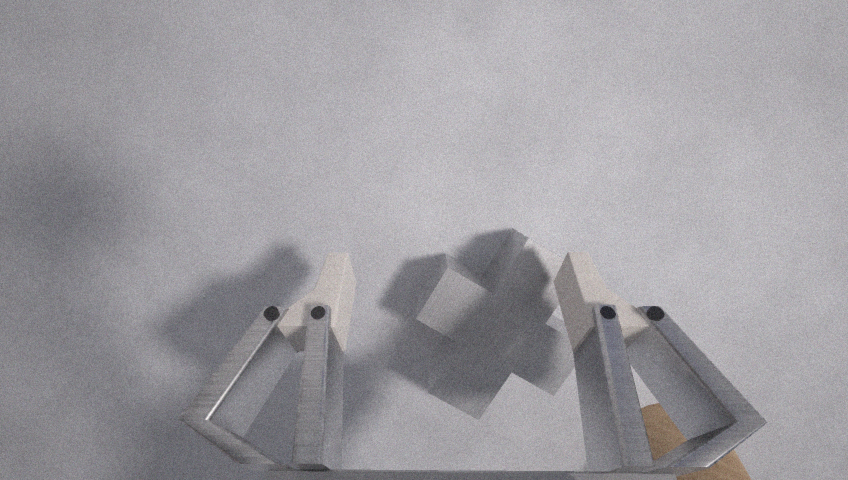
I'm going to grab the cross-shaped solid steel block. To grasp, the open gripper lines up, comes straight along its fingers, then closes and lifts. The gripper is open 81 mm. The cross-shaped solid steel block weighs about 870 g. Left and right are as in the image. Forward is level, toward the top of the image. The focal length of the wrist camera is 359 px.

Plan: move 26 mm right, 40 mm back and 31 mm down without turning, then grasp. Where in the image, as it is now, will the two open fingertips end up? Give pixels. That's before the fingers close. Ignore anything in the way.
(420, 330) and (584, 330)

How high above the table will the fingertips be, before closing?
15 mm

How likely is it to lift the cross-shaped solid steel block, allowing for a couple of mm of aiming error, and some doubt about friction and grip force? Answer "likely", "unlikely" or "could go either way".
could go either way

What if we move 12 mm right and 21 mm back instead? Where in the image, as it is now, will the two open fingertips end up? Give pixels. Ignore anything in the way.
(383, 318) and (586, 318)
